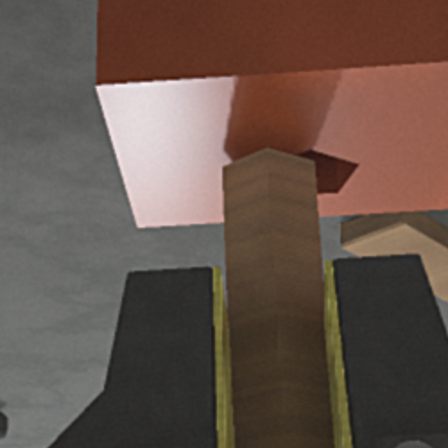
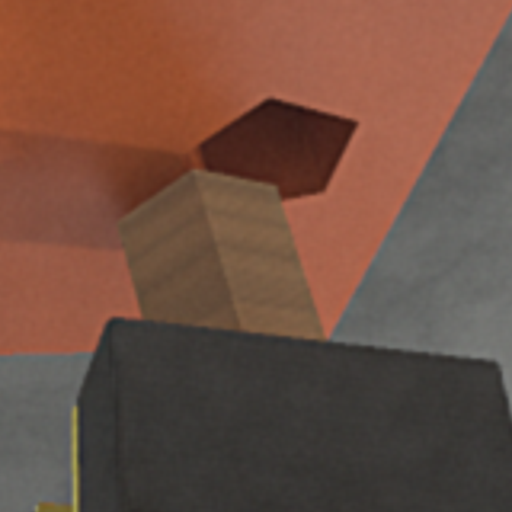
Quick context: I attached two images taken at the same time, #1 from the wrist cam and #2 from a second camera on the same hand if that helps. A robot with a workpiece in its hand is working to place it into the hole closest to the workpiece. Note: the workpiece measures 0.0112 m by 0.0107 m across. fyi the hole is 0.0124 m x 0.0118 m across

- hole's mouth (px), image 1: [309, 175]
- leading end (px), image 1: [268, 170]
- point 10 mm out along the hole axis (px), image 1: [315, 246]
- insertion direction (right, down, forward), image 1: [-0.03, -0.89, 0.45]
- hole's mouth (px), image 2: [270, 157]
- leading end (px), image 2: [197, 219]
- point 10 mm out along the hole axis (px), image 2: [305, 276]
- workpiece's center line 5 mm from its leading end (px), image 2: [215, 278]
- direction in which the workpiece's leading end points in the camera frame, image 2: [-0.21, -0.81, 0.54]
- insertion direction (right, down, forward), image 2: [-0.18, -0.81, 0.56]
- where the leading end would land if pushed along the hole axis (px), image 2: [193, 204]
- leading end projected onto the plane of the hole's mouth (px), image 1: [267, 161]
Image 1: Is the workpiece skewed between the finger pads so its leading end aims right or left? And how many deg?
1 degree right
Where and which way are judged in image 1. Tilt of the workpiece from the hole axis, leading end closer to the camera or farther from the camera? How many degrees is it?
2 degrees closer
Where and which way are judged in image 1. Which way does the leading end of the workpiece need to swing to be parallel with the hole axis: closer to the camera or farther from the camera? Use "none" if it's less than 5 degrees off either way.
none
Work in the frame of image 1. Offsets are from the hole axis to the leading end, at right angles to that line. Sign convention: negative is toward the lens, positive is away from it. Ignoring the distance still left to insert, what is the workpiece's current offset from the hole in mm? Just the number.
-4
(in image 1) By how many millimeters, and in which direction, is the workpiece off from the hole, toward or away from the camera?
4 mm toward the camera
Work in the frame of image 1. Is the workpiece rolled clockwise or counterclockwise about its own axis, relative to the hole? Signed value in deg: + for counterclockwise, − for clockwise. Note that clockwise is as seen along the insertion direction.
1
